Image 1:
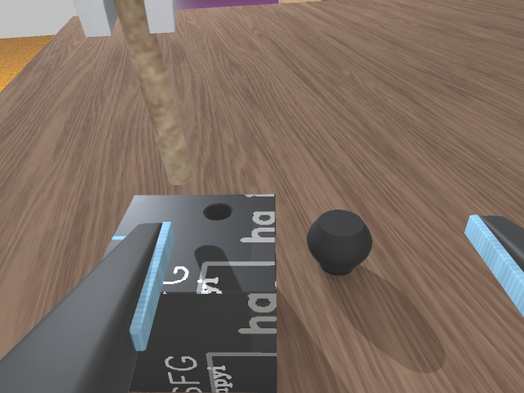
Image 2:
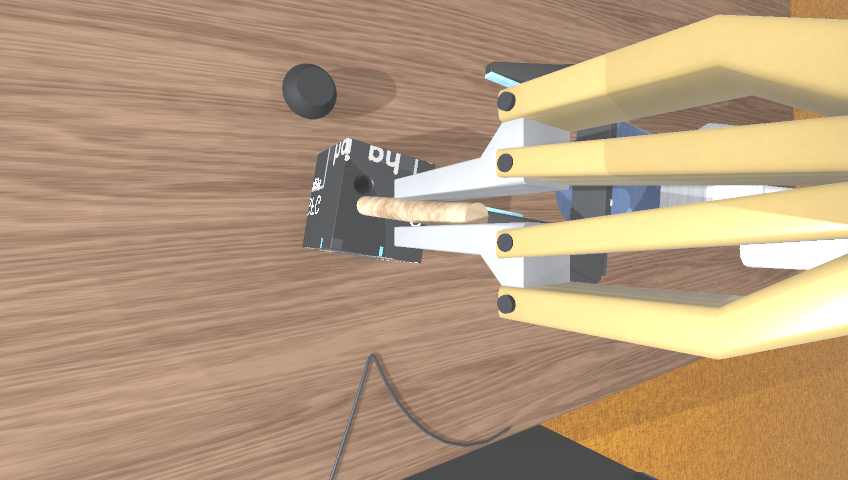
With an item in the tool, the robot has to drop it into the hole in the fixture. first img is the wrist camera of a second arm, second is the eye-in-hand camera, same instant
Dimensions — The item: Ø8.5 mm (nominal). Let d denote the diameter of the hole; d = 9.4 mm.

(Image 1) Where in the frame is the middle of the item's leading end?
x=181, y=178
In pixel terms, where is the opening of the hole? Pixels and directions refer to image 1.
x=218, y=211
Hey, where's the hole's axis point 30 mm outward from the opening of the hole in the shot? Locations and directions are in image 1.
x=210, y=131
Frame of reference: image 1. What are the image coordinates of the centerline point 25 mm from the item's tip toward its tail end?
x=161, y=108
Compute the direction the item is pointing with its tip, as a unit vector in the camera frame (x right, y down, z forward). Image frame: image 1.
[0.13, 0.82, 0.56]
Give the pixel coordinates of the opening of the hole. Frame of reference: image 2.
x=363, y=184
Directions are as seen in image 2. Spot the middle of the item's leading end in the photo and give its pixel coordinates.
x=365, y=205
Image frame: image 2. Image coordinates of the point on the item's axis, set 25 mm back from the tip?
x=390, y=208
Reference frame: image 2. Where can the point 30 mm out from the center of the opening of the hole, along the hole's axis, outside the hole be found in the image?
x=392, y=176
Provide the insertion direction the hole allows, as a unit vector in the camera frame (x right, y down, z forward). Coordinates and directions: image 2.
[-0.52, 0.00, 0.86]
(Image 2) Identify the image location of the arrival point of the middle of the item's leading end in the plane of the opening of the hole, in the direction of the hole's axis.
x=355, y=207
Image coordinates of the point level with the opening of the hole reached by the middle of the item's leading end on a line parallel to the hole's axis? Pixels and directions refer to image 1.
x=186, y=207
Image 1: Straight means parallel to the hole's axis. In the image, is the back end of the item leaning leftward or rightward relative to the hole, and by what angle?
Leftward, 6°
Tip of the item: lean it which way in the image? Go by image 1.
Left
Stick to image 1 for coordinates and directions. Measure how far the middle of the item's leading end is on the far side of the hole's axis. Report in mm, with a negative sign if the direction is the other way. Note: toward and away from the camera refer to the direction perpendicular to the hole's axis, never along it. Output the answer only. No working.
4.8
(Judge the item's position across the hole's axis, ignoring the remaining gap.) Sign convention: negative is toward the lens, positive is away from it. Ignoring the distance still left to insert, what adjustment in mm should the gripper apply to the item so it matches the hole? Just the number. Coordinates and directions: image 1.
-4.8
